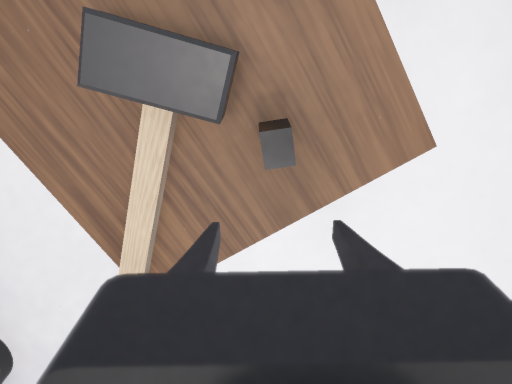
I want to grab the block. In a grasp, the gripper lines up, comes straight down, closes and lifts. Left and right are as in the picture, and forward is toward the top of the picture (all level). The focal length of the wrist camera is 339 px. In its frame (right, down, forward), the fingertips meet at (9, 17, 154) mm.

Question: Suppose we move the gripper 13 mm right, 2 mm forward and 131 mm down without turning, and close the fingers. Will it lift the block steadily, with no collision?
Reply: Yes.

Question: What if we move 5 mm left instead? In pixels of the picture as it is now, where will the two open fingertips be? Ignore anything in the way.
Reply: (209, 230) and (322, 228)
